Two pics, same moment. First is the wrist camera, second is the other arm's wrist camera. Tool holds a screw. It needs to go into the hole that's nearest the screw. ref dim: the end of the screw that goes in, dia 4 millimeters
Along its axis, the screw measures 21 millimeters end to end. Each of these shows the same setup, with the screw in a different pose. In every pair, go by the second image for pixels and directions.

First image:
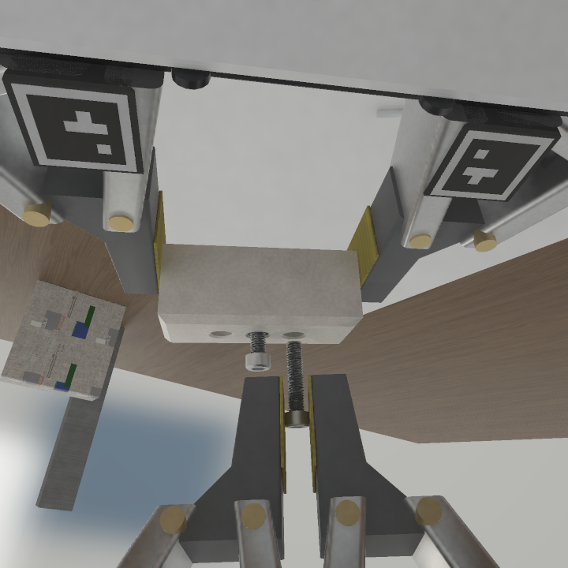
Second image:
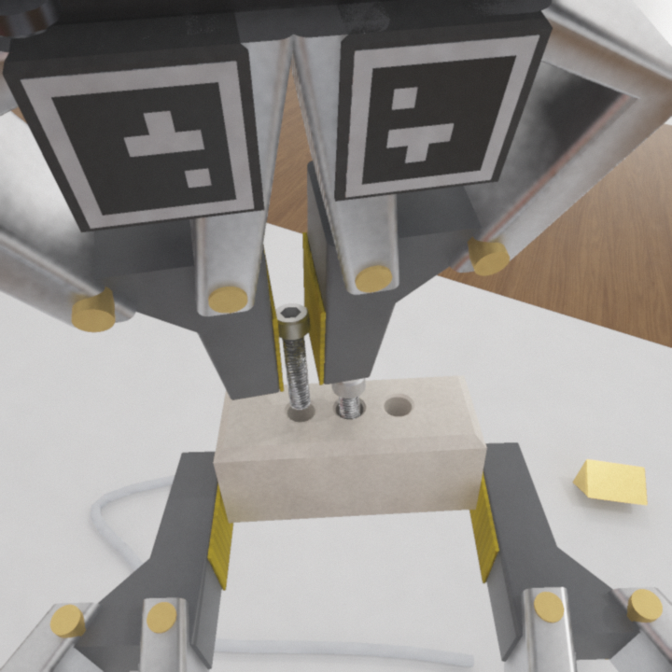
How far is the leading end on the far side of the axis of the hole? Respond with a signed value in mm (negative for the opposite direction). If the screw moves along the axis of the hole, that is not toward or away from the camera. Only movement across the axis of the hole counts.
0.0

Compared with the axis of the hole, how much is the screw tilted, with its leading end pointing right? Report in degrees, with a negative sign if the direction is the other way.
0

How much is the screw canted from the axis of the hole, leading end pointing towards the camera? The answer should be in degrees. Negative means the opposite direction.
0

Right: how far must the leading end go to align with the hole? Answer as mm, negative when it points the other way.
0.0
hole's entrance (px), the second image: [301, 409]
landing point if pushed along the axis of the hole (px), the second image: [301, 409]
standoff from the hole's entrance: 1.8 mm

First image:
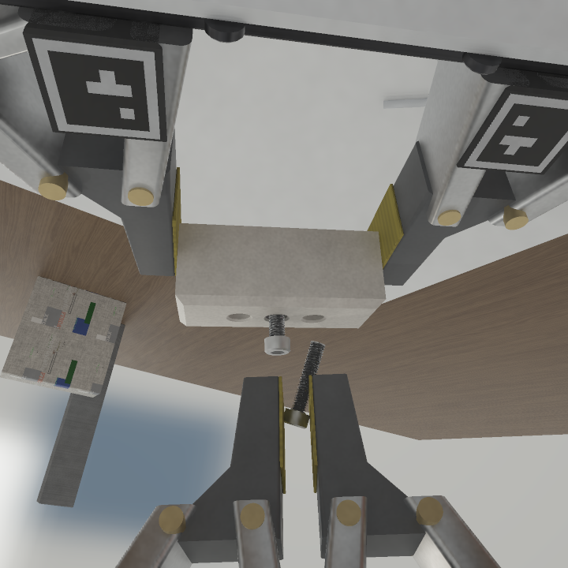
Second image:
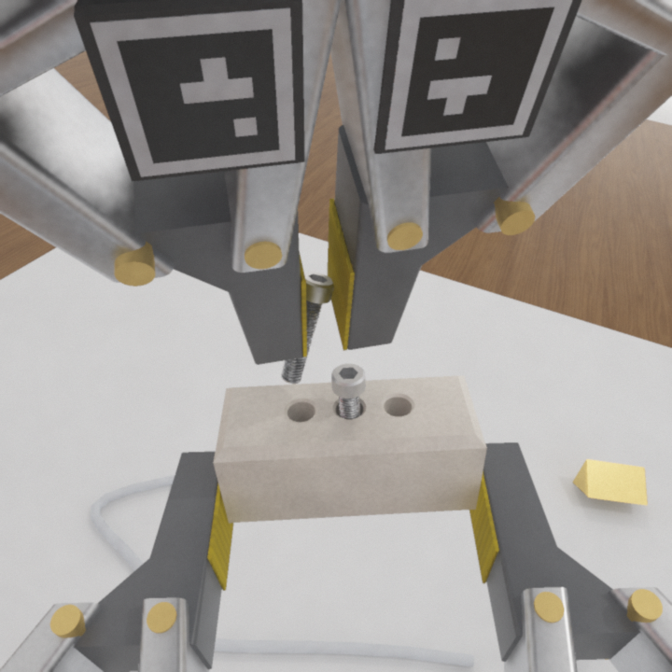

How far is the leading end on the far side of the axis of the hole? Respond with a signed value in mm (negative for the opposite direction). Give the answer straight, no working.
3.2

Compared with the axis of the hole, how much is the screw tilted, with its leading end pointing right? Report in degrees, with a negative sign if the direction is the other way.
-19

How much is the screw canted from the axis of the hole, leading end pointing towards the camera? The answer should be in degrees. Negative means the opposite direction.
9

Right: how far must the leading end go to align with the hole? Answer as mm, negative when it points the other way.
1.3
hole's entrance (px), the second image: [301, 409]
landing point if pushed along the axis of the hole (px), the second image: [293, 399]
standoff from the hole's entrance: 5.3 mm
